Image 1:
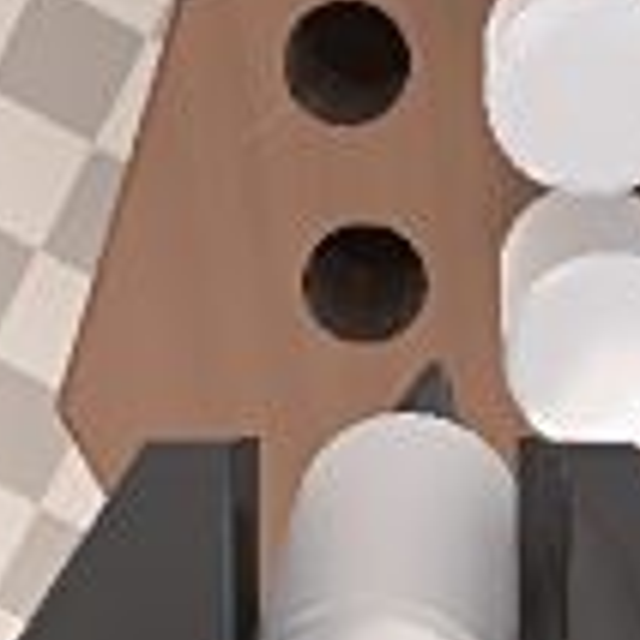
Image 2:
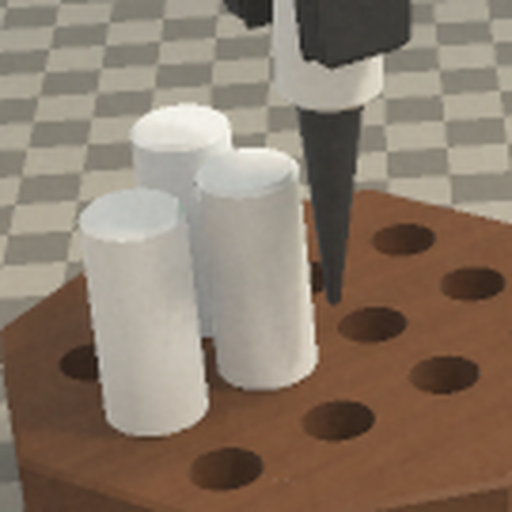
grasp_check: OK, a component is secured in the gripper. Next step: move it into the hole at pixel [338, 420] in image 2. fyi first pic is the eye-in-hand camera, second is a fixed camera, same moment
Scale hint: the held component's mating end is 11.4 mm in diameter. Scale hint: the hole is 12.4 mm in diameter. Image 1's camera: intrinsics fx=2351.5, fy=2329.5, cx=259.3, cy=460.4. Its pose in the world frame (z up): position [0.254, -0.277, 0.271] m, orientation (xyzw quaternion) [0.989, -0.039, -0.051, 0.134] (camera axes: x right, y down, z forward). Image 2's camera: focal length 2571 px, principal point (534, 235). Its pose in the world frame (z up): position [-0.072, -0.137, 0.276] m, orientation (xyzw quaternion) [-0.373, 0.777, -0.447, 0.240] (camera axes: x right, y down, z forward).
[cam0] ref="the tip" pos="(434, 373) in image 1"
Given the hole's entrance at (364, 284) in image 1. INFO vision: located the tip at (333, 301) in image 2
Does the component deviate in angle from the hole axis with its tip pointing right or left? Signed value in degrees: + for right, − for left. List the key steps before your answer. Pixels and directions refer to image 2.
Tip at (333, 301)
30 mm back along its center line: (330, 140)
If it were straight, that would be at (319, 140)
The difference has a component of 11.1 px right
At about 6.24 px/mm, that's 11.1 / 6.24 = 1.8 mm
Its rear end leans asin(1.8 / 30) = 3° that way, so its tip points left
=> -3

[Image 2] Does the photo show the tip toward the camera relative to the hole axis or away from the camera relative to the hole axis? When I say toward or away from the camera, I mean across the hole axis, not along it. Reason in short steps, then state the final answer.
Tip at (333, 301), hole at (338, 420)
Gap along the axis ≈ 17.9 mm
Pushed straight in, it lands at (342, 392)
Its miss has a component of 27.6 px away from the camera
Scale that way ≈ 3.2 px/mm
Offset = 27.6 / 3.2 = 8.6 mm
=> Away
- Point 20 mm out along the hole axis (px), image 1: (354, 327)
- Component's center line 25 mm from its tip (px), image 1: (419, 459)
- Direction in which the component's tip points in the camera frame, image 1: [0.12, -0.32, 0.94]
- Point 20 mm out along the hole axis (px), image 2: (328, 317)
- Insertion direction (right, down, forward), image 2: [0.04, 0.87, 0.48]
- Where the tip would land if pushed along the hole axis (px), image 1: (438, 331)

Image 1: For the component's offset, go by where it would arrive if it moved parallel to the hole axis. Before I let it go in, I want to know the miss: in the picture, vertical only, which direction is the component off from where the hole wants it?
Down
